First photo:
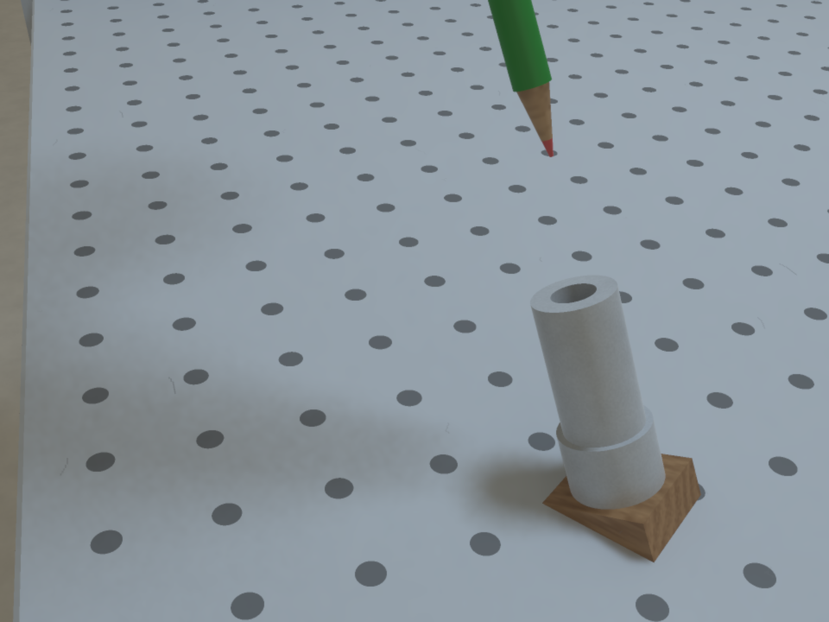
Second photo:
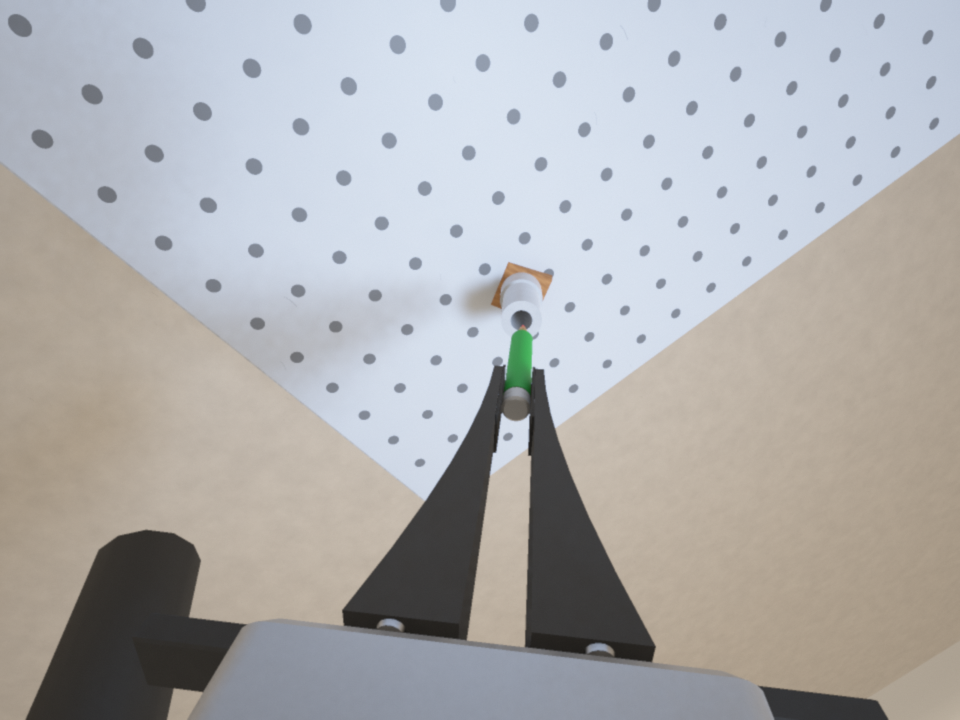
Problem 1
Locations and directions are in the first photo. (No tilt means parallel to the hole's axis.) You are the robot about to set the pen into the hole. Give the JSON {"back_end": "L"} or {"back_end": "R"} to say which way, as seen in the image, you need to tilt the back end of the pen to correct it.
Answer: {"back_end": "R"}

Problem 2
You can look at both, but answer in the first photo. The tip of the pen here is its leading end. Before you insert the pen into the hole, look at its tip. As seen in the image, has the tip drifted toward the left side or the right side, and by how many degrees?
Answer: The right side, 2.1 degrees

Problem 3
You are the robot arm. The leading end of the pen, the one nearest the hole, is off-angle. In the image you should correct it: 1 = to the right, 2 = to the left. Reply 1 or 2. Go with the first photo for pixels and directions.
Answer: 2

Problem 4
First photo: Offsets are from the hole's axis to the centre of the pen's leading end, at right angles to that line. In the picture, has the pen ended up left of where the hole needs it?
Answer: No

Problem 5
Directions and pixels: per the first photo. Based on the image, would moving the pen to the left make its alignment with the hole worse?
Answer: No

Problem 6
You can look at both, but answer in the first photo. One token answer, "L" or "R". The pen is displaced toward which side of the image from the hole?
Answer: R

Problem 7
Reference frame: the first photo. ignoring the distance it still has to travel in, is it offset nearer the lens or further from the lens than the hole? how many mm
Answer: further from the lens, 9 mm

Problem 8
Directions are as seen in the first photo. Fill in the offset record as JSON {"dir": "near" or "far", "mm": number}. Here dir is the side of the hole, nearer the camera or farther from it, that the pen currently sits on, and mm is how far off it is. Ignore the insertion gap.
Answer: {"dir": "far", "mm": 9}
